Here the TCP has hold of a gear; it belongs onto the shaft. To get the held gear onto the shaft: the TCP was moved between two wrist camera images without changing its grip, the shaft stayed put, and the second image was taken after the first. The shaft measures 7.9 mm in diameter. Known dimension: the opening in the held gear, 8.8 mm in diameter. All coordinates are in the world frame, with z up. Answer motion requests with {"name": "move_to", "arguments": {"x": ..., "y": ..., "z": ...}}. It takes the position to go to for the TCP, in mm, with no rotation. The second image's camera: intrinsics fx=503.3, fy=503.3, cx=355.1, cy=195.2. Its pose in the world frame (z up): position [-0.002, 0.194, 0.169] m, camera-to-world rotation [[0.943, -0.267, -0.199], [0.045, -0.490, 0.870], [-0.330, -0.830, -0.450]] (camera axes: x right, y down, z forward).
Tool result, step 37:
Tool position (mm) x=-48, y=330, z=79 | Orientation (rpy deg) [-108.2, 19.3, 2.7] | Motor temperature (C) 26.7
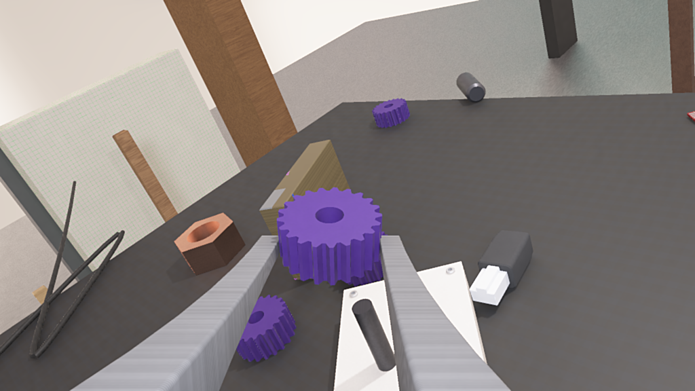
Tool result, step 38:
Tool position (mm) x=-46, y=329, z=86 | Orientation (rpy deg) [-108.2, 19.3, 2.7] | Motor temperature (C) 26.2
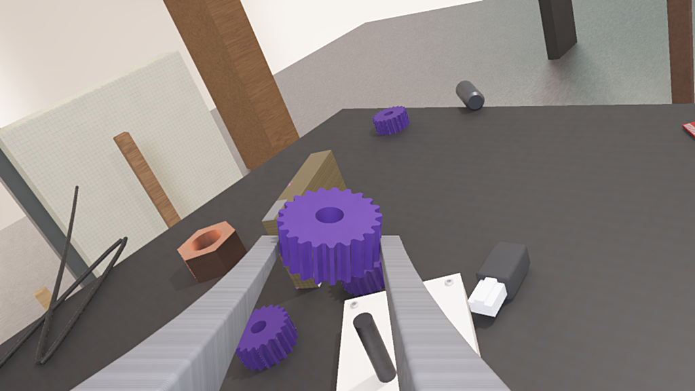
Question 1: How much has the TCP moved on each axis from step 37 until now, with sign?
x=2, y=-1, z=7
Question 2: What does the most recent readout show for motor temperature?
26.2 C
